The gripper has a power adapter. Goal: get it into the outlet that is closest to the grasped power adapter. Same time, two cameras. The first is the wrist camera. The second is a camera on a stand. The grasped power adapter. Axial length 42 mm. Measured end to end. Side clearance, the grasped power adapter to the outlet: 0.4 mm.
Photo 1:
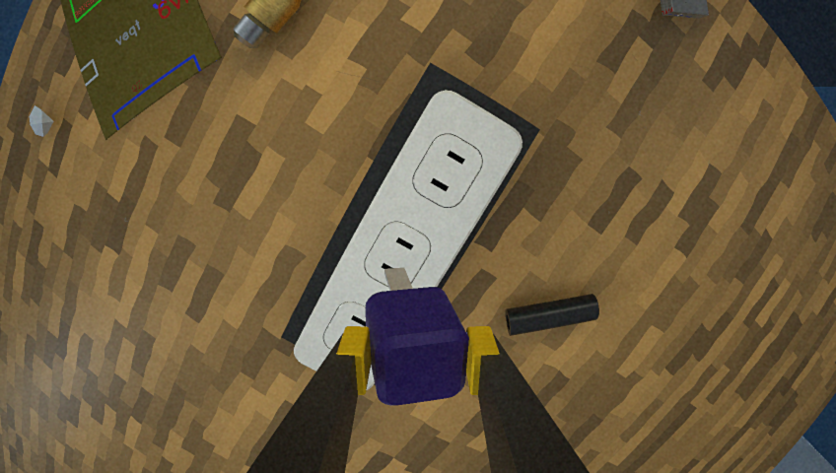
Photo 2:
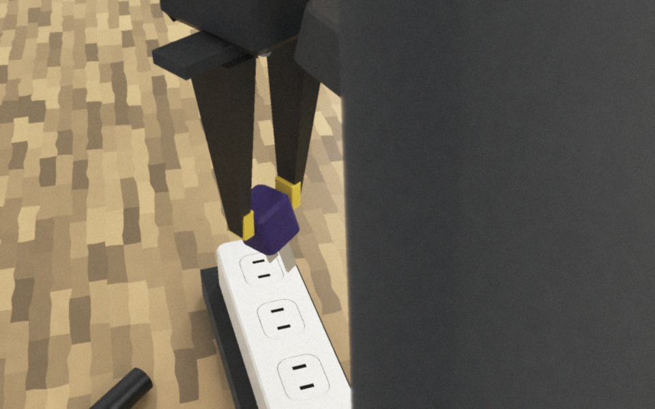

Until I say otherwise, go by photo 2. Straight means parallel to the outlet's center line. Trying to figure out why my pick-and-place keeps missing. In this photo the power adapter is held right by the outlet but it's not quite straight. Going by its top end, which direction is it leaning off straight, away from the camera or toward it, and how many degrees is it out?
Toward the camera, 3°

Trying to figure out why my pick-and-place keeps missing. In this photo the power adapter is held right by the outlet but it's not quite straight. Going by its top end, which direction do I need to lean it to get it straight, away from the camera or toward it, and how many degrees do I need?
Away from the camera, 3°

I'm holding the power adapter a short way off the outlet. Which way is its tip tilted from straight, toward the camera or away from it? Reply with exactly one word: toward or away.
away

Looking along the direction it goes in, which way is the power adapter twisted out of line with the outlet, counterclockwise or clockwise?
It's twisted 30° counterclockwise out of line.

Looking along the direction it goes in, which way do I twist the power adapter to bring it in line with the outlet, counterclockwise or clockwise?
Twist it 30° clockwise.

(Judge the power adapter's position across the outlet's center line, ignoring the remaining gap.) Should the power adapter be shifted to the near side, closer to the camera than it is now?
No

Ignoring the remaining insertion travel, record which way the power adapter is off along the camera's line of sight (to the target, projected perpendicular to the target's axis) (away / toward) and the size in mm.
Toward, 3 mm

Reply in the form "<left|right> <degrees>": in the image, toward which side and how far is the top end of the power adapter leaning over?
left 15

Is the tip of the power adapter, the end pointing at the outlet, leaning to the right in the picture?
Yes

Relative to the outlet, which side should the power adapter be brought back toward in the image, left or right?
Left

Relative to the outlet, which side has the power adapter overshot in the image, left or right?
Right
